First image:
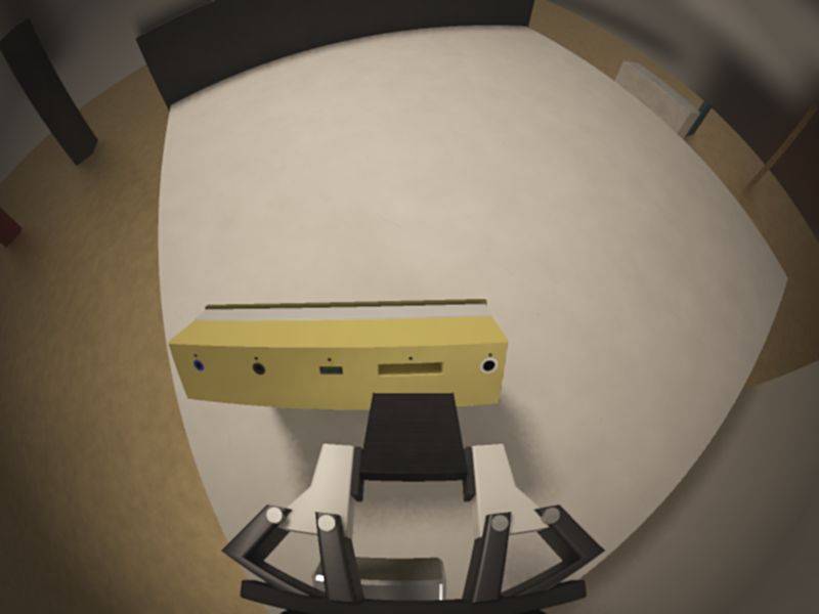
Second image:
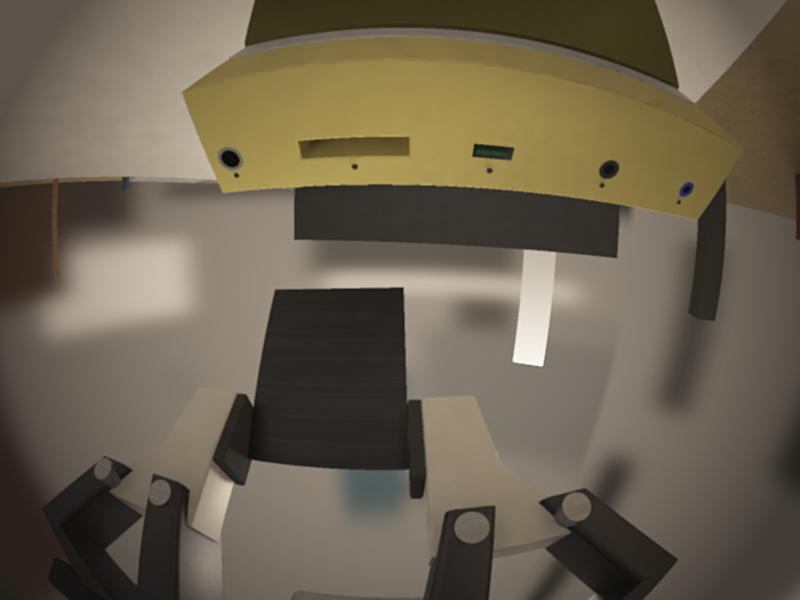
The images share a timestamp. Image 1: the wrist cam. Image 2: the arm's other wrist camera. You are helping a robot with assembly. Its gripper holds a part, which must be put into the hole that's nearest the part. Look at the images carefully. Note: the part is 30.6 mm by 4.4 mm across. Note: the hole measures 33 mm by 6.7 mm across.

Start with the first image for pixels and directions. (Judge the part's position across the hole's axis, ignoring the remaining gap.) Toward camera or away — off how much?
13.8 mm toward the camera.

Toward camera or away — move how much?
13.8 mm away from the camera.

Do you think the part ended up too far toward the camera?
Yes

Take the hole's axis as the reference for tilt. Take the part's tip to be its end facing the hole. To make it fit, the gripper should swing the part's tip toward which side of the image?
Left

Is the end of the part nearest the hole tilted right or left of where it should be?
right

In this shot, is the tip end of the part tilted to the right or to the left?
It's tilted to the right.
